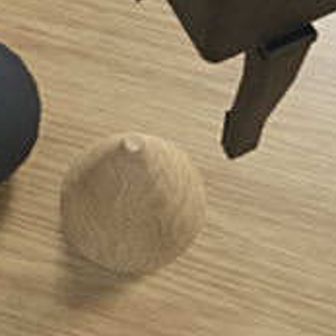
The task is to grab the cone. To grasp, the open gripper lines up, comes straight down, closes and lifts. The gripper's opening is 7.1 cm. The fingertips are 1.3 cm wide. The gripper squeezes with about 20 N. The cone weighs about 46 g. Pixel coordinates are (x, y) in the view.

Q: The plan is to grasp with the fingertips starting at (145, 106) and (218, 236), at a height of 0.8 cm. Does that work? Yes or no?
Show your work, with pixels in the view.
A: Way in: clear.
The fingers overlap it by 2.1 cm from their tips.
They meet a corner or a slope.
That's too steep for friction to hold.
Answer: No
